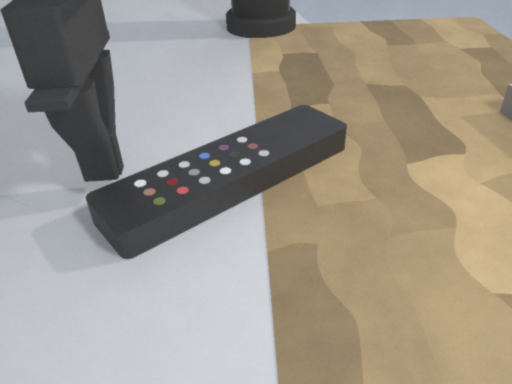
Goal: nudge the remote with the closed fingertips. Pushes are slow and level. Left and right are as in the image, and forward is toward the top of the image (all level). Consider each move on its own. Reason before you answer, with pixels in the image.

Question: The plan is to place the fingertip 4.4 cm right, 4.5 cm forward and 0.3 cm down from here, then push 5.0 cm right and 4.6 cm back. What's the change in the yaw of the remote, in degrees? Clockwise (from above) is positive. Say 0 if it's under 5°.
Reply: Center of mass: [230, 169]
Path: [179, 140] to [245, 173]
The line of the push goes through the center of mass.
That leaves almost no lever to turn it.
Answer: 0

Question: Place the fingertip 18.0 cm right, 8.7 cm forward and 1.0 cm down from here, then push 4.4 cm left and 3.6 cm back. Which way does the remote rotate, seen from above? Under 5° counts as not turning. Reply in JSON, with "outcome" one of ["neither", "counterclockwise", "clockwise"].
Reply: Center of mass: [230, 169]
Path: [352, 117] to [302, 140]
The line of the push goes through the center of mass.
That leaves almost no lever to turn it.
Answer: {"outcome": "neither"}

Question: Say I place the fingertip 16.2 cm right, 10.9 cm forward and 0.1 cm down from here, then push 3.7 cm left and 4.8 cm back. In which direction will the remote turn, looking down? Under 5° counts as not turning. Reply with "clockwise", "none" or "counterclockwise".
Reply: Center of mass: [230, 169]
Path: [327, 96] to [286, 124]
The line of the push goes through the center of mass.
That leaves almost no lever to turn it.
Answer: none
